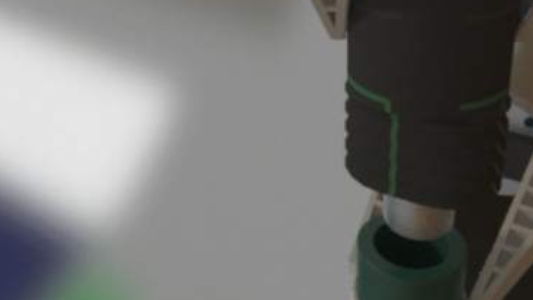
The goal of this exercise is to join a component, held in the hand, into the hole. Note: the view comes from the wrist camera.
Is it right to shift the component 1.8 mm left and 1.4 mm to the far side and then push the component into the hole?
No. Tilt the component's tail end 2° to the far side, pivoting on its tip. Then make that move, and push it straight in.
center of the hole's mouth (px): x=411, y=242
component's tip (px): x=417, y=218
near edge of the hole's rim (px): x=409, y=268
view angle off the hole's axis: 52°
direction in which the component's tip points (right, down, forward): [0.04, 0.93, 0.38]
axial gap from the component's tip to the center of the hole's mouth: 11.6 mm
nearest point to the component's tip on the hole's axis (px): x=412, y=215
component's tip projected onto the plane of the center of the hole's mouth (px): x=416, y=245
